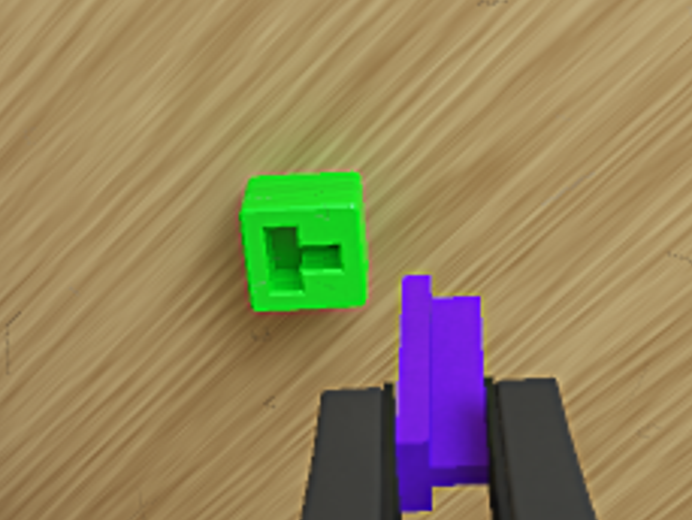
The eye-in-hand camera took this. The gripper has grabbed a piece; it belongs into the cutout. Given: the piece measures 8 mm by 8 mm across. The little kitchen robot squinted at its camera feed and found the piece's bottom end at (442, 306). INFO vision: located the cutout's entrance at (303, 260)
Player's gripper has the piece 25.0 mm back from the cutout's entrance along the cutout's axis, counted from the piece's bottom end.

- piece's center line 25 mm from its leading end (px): (443, 460)
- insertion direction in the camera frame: [-0.04, -0.46, 0.89]
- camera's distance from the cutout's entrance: 16.8 cm
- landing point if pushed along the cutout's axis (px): (437, 203)
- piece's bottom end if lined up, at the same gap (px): (287, 369)
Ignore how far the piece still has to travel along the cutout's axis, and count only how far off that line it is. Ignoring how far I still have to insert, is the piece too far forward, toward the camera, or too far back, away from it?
It's too far forward.
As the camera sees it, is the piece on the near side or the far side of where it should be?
the near side
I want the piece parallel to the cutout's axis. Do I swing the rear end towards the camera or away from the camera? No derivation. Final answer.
towards
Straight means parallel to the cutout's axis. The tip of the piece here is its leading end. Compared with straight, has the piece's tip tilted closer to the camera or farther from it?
Closer to the camera.
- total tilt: 4 degrees
